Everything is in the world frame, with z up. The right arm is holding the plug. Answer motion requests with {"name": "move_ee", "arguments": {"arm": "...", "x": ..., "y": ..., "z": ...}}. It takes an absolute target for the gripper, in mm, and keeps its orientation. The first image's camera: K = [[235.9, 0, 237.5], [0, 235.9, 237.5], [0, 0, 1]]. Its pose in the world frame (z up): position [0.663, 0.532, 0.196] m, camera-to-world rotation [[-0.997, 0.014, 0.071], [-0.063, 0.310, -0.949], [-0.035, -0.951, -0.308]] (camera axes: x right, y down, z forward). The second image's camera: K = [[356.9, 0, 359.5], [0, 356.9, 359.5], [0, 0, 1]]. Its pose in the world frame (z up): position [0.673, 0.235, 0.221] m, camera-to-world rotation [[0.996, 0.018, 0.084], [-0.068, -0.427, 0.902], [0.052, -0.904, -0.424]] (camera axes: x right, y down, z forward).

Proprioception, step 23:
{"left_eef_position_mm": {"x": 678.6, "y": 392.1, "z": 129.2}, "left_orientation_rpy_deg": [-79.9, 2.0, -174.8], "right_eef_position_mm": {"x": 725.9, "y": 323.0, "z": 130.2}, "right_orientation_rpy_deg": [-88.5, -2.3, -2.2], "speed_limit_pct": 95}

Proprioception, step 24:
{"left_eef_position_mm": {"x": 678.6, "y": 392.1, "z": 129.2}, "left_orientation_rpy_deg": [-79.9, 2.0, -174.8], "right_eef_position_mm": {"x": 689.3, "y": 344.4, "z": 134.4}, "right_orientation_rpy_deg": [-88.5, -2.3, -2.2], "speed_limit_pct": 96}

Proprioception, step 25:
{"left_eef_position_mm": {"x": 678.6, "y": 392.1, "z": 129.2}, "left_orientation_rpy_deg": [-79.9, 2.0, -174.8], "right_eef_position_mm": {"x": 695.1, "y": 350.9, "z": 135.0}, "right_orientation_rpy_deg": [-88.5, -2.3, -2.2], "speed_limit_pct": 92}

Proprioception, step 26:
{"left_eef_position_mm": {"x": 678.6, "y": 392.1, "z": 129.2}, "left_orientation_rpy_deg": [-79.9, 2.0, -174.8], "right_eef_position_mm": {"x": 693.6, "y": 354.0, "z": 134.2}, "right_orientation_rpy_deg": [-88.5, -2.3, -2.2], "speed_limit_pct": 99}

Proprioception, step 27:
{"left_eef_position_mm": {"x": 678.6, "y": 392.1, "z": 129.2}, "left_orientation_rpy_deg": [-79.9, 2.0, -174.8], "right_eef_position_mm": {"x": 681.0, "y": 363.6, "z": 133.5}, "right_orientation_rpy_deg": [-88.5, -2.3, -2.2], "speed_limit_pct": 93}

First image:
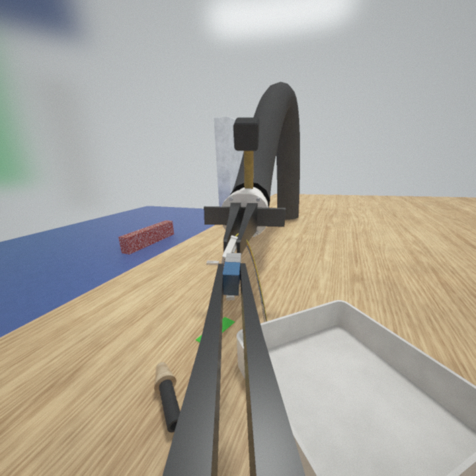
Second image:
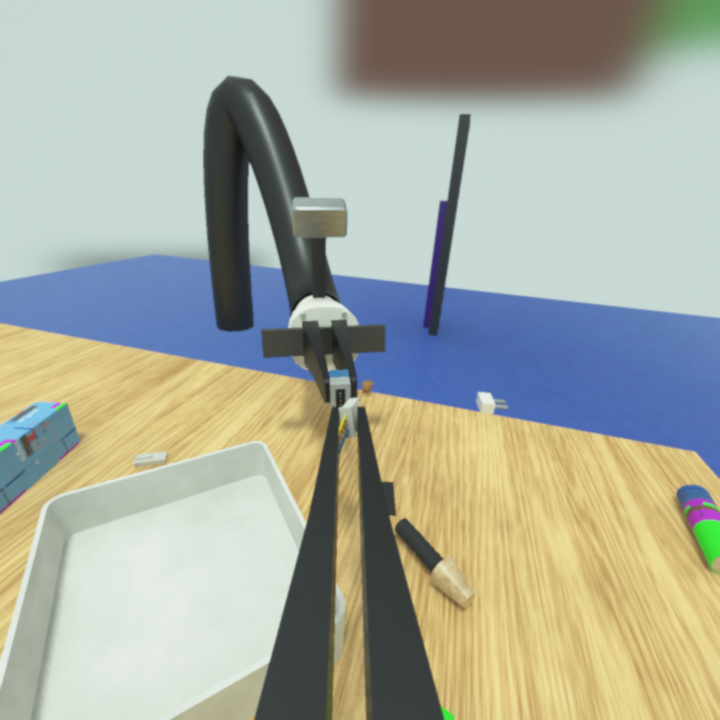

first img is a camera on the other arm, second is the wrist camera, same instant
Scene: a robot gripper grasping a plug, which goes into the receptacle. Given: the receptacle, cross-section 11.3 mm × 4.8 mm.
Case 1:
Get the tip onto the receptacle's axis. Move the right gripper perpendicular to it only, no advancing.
{"name": "move_ee", "arguments": {"arm": "right", "x": 673.8, "y": 364.1, "z": 136.2}}
